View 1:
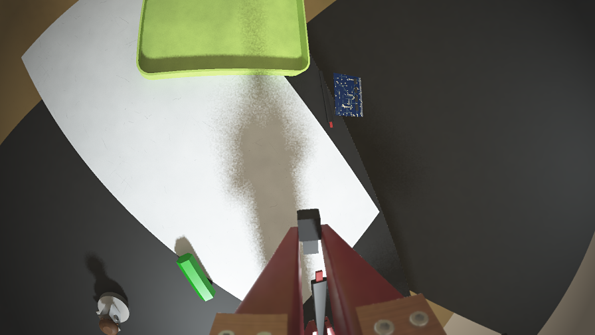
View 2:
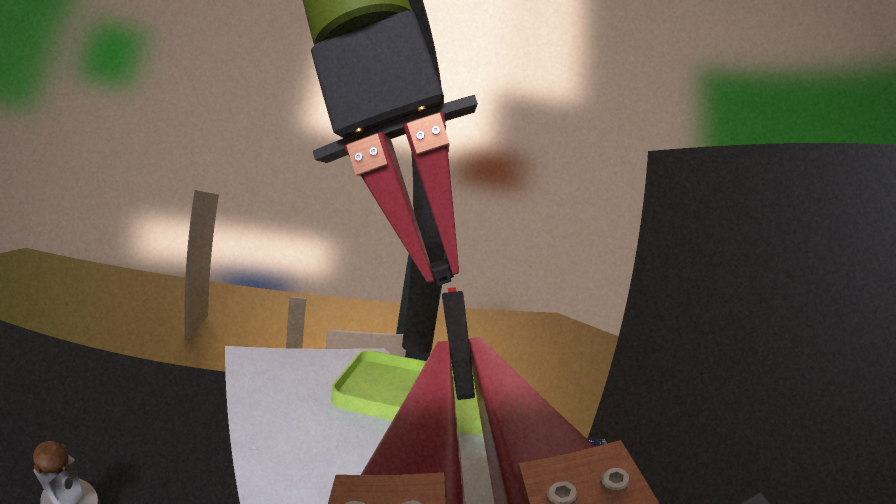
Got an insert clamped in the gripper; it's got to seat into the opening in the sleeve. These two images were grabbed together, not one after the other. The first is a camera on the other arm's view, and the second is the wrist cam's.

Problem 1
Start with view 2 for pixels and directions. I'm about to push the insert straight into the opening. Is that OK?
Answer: No. Roll the insert 12° anticlockwise, as seen from its rear end. Shift the insert 4 mm to the left. Then guide it straight in.
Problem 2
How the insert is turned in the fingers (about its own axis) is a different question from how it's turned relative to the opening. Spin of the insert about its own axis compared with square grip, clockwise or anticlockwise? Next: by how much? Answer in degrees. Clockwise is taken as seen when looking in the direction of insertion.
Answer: Can't tell exactly from this view: somewhere between 23° clockwise and 10° anticlockwise. I'd look again from closer, or from another side.
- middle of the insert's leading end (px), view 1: (319, 271)
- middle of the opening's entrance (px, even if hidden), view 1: (310, 250)
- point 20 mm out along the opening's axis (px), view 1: (312, 276)
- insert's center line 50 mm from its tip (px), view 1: (319, 317)
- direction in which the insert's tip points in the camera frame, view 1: [-0.07, -0.93, -0.36]
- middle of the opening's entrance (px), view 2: (443, 279)
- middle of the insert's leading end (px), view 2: (451, 288)
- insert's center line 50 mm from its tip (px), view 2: (458, 340)
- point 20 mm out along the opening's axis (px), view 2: (444, 293)
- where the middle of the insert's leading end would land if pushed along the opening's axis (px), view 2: (450, 277)
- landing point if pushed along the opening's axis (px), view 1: (318, 249)
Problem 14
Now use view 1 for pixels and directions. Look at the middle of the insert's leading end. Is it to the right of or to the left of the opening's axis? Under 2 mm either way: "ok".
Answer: right
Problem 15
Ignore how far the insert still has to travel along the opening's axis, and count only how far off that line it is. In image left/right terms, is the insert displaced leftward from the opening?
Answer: No
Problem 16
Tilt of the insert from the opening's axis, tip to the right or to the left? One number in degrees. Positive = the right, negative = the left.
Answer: 0
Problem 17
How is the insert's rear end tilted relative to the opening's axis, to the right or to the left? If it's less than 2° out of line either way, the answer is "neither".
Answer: neither
